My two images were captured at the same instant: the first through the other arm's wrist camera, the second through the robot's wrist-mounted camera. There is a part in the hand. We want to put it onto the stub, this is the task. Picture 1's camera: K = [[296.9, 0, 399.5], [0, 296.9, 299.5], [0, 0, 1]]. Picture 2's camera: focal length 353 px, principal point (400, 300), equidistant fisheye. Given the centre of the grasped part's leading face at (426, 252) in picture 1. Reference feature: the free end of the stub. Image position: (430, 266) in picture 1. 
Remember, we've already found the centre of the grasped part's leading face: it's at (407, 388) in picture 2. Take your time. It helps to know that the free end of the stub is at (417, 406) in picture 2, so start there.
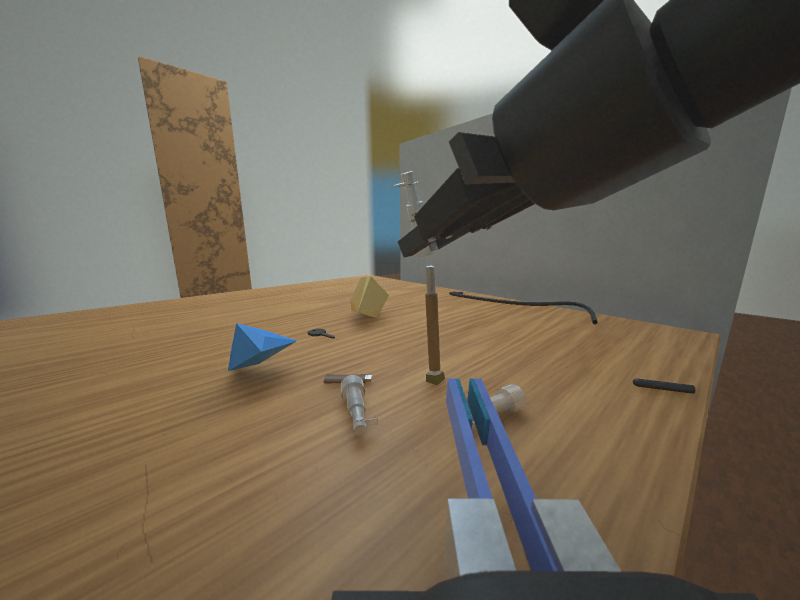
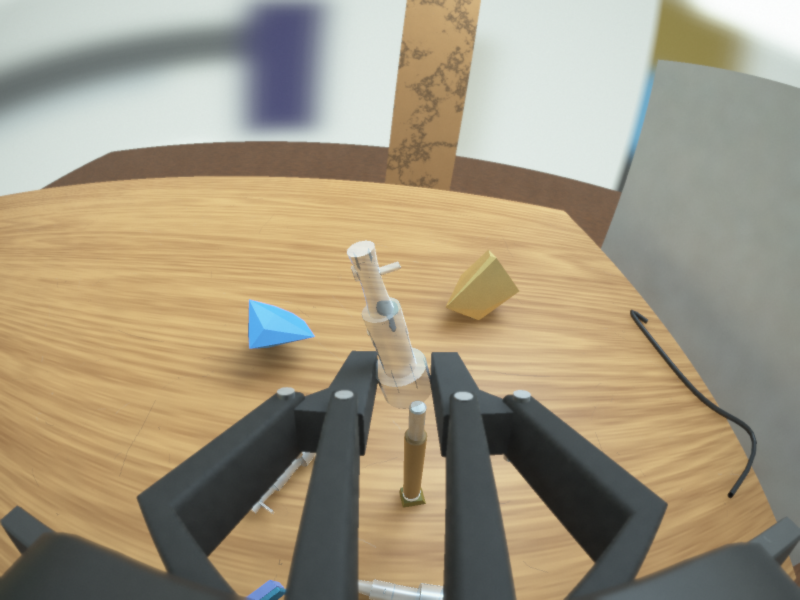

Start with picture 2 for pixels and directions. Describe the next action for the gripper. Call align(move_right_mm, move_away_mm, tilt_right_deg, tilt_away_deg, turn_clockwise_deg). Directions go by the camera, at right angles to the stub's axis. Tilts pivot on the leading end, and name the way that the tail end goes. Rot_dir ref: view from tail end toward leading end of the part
align(4.0, 0.5, 13, -1, 0)
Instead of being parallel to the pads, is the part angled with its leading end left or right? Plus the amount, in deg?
13° right
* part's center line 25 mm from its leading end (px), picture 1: (418, 220)
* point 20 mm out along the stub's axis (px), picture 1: (428, 240)
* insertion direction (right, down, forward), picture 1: [0.08, 0.95, 0.31]
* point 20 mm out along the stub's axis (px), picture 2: (420, 373)
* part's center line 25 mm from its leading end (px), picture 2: (391, 339)
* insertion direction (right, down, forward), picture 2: [0.00, 0.79, 0.61]
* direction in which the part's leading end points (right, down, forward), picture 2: [0.23, 0.79, 0.58]
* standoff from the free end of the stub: 11.6 mm
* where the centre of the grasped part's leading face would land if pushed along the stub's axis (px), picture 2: (407, 407)
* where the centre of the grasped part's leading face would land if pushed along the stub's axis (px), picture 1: (426, 267)
